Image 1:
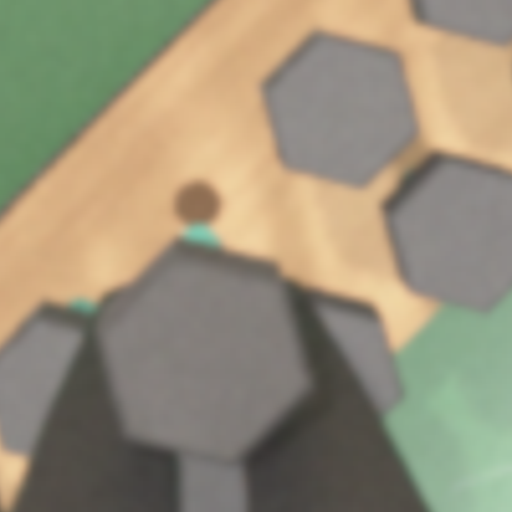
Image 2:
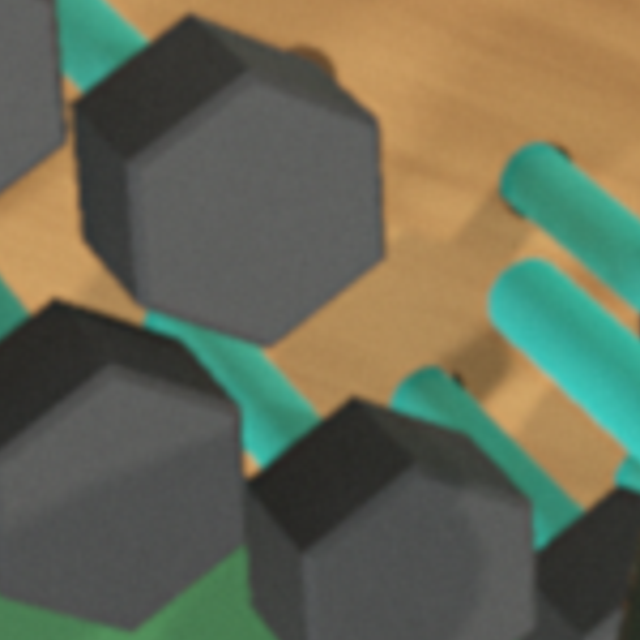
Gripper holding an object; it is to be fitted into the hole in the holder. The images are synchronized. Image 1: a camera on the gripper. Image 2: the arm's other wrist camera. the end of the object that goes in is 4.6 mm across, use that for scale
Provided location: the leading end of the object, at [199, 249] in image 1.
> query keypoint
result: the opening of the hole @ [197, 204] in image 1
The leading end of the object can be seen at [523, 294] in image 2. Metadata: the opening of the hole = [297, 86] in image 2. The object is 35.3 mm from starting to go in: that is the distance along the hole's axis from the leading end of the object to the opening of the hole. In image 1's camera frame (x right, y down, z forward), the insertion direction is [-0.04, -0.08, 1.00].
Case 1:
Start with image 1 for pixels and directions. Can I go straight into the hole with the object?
Yes. It's lined up and straight, so push it straight in.
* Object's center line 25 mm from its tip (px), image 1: [201, 290]
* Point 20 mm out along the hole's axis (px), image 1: [198, 227]
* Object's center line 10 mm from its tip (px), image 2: [601, 364]
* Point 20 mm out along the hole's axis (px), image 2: [419, 196]
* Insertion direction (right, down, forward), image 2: [-0.48, -0.35, 0.80]
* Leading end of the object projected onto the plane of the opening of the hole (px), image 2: [294, 88]
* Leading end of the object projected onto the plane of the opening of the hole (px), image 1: [198, 206]

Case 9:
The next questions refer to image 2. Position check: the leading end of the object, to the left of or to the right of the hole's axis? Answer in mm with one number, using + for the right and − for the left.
0
